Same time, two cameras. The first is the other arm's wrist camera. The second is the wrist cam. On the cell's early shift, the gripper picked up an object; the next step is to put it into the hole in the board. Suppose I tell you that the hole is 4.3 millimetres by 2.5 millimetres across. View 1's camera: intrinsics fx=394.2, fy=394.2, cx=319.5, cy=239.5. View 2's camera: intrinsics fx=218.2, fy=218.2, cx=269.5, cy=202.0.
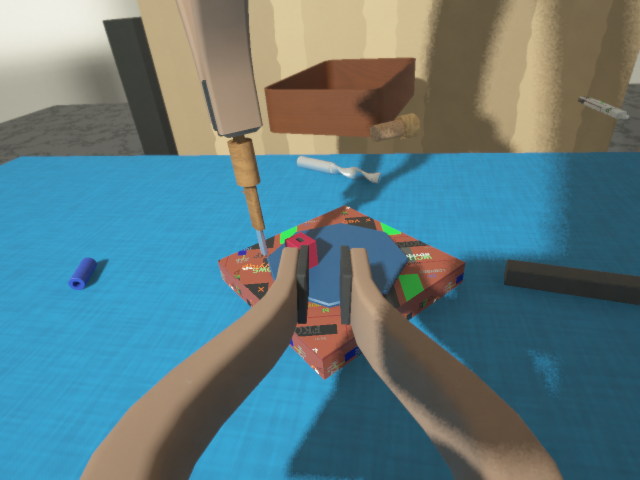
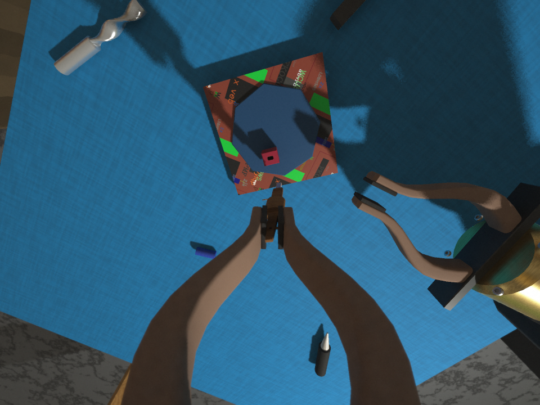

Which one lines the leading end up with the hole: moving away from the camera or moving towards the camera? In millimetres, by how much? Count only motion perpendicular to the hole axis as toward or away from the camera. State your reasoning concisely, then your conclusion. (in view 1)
View 1: leading end at (264, 253), hole at (299, 239)
View 2: leading end at (279, 183), hole at (270, 158)
Let g be the gap along the axis, d the offset away from view 1's camera, and s the offset to the right in view 1
s ≈ -16.4 mm
In view 1 it looks -4.2 mm out along the axis: 0.86 g + 0.52 d + 0.03 s = -4.2
In view 2 it looks 8.7 mm across the axis (right is positive): -0.99 d + 0.16 s = 8.7
Solving: g = 2.6 mm, d = -11.4 mm
Final answer: Away, 11.4 mm

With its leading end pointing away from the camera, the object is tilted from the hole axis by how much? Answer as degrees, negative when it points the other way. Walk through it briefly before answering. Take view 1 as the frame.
If it were straight, the object would be seen about 58° from end-on
It's seen about 61° from end-on
Its rear end leans 61 - 58 = 3° away from the camera, so its leading end points towards the camera
Final answer: -3

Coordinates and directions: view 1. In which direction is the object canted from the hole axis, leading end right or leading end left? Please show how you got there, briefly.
Leading end at (264, 253)
30 mm back along its center line: (250, 188)
If it were straight, that would be at (253, 189)
The difference has a component of 3.3 px left
At about 2.57 px/mm, that's 3.3 / 2.57 = 1.3 mm
Its rear end leans asin(1.3 / 30) = 2° that way, so its leading end points right
Final answer: Right
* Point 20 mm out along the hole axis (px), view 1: (295, 200)
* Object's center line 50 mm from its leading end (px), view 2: (273, 214)
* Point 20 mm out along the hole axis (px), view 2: (269, 164)
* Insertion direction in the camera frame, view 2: [0.03, -0.40, 0.92]
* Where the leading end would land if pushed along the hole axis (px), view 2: (279, 182)
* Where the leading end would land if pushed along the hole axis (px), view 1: (265, 258)

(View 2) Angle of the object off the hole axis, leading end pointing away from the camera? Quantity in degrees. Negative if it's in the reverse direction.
-1

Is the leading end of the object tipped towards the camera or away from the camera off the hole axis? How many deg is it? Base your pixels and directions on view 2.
Towards, 1°
